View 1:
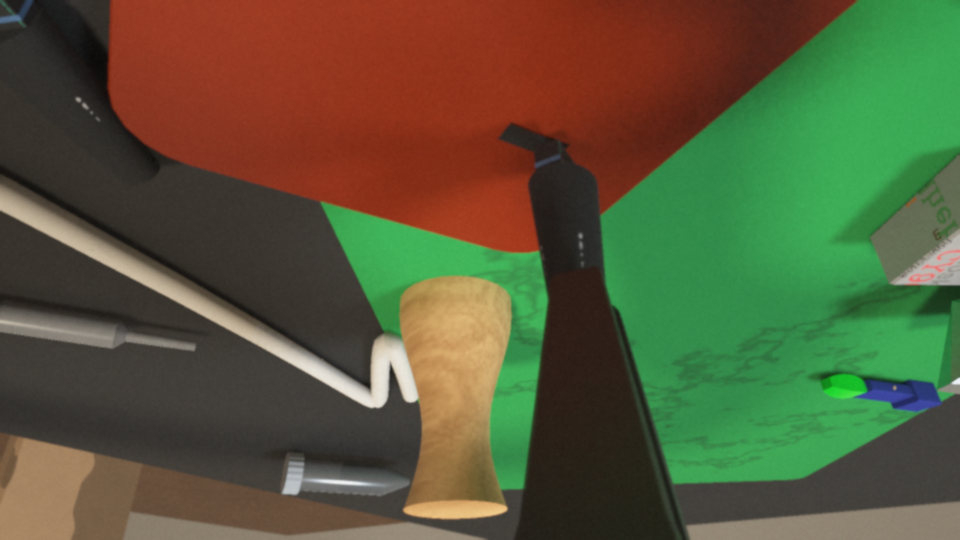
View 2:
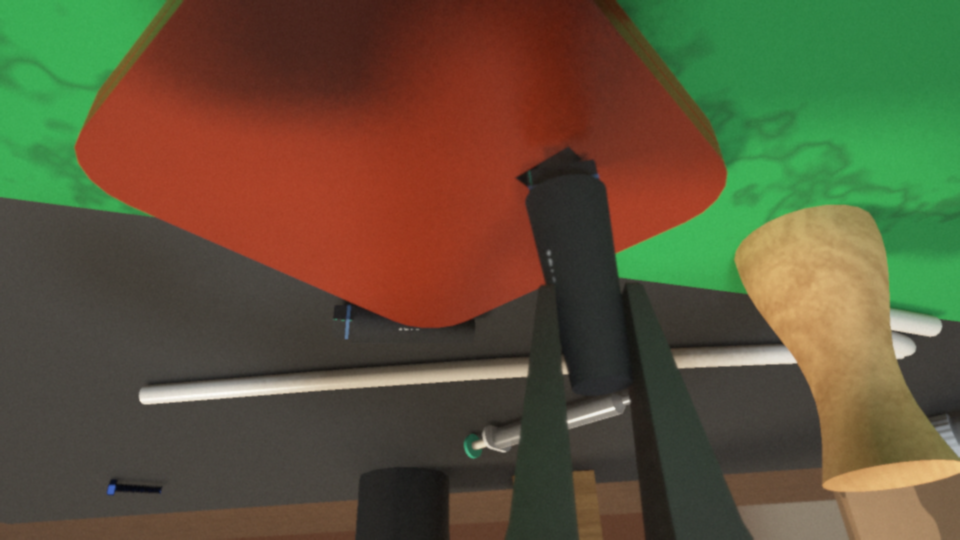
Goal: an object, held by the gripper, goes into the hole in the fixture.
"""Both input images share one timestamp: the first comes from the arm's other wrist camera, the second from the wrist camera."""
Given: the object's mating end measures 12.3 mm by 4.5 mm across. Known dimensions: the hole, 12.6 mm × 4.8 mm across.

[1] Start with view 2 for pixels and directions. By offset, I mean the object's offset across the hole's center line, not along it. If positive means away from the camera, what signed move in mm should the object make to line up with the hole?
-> +3.6 mm
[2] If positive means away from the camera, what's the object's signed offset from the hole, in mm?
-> -3.6 mm
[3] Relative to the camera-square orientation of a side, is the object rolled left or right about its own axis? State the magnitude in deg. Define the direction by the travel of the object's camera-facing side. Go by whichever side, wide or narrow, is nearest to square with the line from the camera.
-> 4 deg right
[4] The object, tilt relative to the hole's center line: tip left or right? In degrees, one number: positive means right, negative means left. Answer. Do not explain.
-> -2
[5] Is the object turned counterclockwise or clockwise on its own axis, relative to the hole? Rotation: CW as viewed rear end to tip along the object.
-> Clockwise
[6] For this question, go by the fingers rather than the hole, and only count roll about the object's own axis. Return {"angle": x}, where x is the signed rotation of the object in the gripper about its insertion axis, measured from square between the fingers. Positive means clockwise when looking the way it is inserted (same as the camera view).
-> {"angle": -8}
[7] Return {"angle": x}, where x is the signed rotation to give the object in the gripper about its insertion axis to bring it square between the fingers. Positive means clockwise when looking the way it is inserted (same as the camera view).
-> {"angle": 8}
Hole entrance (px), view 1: (534, 141)
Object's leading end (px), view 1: (559, 161)
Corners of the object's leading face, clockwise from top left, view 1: (534, 147), (557, 138), (583, 174), (561, 181)
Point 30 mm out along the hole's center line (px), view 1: (546, 286)
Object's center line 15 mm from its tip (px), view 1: (568, 233)
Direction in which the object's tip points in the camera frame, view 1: [-0.04, -0.88, 0.48]
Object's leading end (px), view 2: (560, 172)
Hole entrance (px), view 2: (548, 168)
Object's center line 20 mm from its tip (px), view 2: (578, 264)
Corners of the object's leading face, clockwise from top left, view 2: (527, 170), (592, 159), (593, 174), (530, 185)
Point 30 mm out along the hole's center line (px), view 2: (565, 306)
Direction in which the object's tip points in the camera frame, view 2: [-0.08, -0.84, 0.54]
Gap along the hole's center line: 4.6 mm
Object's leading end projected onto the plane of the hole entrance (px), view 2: (558, 154)
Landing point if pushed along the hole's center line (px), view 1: (557, 141)
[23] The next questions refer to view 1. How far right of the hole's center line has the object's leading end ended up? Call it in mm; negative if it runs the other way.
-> 4.2
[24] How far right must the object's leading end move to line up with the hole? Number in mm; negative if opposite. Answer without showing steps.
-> -4.2
